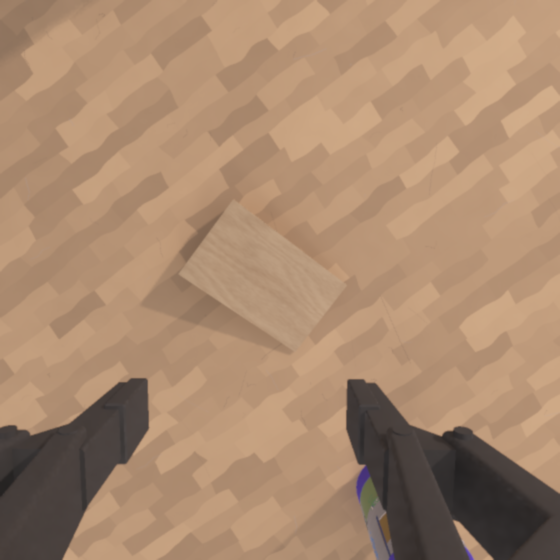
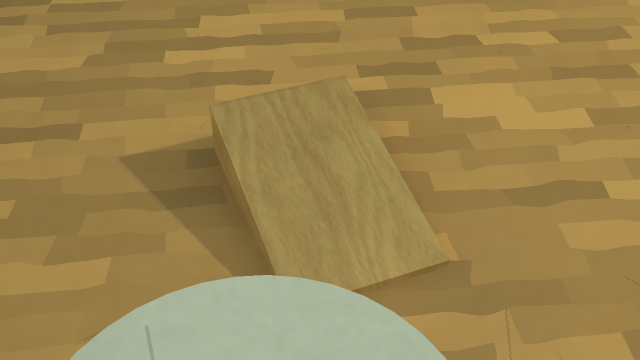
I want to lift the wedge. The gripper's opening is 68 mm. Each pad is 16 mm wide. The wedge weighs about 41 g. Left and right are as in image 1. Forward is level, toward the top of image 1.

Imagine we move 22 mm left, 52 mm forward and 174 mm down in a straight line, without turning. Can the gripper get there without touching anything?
No.
